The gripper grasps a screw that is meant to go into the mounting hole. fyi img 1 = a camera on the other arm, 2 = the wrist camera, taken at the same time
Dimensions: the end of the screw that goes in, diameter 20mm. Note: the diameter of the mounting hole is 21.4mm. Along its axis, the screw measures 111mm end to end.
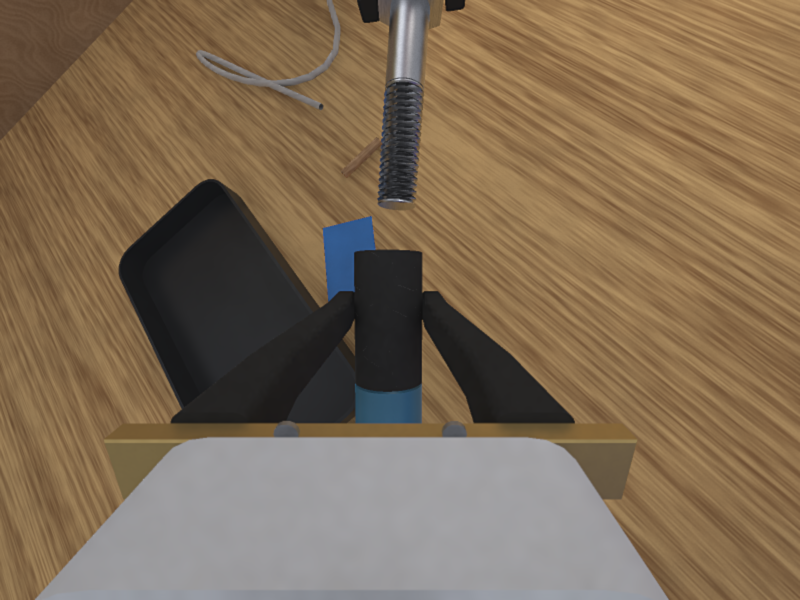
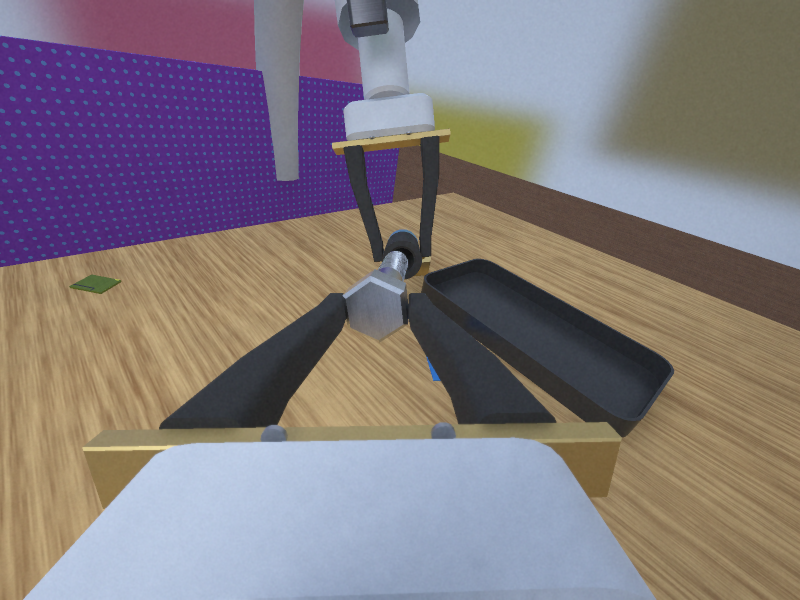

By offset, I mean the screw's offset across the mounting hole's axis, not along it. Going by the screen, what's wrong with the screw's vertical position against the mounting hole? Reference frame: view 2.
It's high
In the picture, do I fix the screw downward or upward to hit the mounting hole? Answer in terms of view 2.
Fix it downward in the picture.
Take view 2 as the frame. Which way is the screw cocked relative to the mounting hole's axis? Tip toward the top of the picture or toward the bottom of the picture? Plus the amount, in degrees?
1° up
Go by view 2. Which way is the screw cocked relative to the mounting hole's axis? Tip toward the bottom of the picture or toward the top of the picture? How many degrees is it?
1° up
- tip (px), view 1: (396, 206)
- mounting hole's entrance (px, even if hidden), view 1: (388, 252)
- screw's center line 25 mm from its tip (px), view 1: (399, 155)
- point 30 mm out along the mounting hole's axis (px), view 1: (388, 193)
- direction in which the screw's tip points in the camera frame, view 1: [-0.07, 1.00, 0.06]
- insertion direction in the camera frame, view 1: [0.00, 1.00, 0.07]
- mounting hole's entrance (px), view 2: (402, 260)
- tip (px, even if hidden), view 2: (396, 262)
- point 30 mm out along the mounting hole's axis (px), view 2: (401, 267)
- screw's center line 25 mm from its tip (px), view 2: (392, 269)
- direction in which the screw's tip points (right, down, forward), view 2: [0.09, -0.33, 0.94]
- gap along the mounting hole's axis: 22.8 mm
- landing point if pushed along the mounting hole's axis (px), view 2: (396, 257)
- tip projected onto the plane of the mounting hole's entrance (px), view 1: (396, 251)
